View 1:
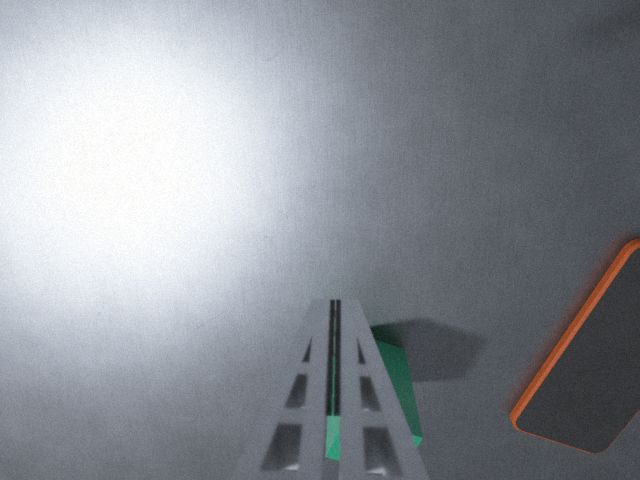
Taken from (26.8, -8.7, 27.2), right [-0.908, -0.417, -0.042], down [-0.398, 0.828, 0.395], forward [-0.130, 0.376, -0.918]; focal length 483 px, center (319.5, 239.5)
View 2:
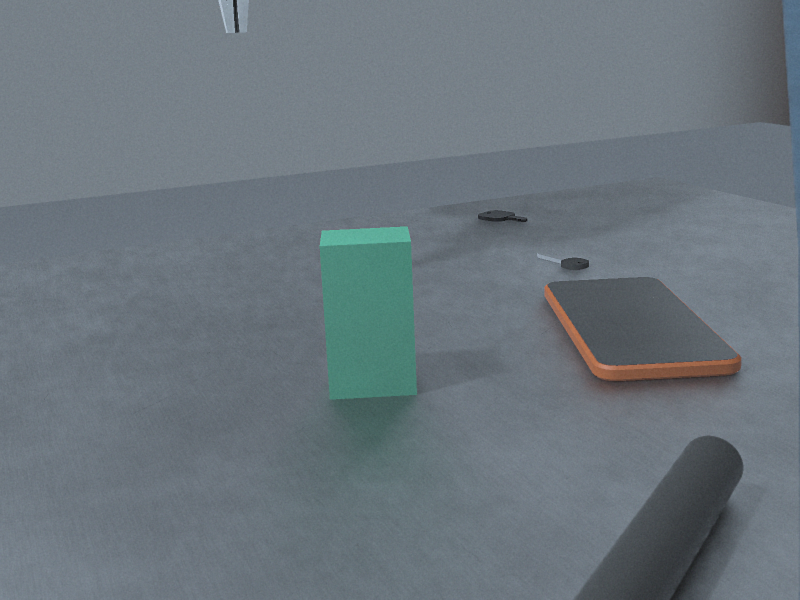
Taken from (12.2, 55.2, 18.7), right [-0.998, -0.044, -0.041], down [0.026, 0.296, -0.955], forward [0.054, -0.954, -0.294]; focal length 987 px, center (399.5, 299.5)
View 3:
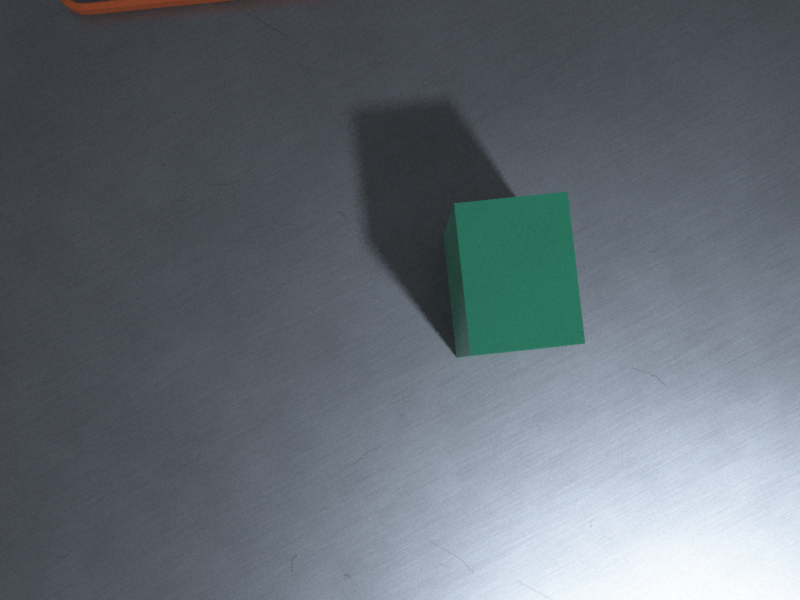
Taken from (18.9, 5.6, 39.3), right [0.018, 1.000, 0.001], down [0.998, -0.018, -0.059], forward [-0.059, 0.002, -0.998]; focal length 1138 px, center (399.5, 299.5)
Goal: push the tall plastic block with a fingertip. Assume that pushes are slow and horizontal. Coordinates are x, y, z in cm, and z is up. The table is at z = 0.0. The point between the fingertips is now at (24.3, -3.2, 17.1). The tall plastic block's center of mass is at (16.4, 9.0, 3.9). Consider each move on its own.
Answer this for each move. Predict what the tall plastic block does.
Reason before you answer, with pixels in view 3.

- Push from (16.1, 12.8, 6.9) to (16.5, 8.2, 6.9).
Center of mass: (506, 283)
Path: (649, 261) to (489, 278)
The push is 6.9 cm up, and the edge of the base is 1.6 cm past the center of mass.
Tipping takes table friction over about 0.2, and most tables have more.
Answer: It starts to tip over.

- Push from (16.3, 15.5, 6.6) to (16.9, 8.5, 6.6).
Center of mass: (506, 283)
Path: (742, 267) to (499, 292)
The push is 6.6 cm up, and the edge of the base is 1.6 cm past the center of mass.
Tipping takes table friction over about 0.2, and most tables have more.
Answer: It starts to tip over.
